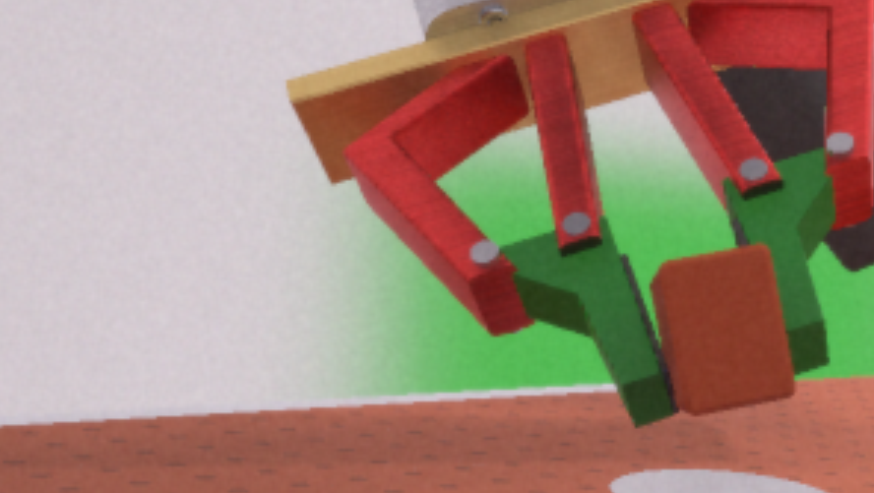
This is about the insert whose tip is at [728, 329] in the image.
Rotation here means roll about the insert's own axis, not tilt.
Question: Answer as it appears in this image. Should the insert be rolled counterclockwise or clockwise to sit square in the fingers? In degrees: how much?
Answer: Counterclockwise, 7.2°
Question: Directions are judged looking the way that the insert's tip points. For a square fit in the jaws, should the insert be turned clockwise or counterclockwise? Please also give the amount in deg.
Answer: Clockwise, 7.2°
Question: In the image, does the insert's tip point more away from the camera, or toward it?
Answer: Toward
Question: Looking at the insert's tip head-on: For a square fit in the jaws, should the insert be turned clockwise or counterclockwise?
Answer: Counterclockwise
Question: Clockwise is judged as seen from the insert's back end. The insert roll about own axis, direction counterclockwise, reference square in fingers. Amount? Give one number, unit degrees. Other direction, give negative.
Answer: 7.2
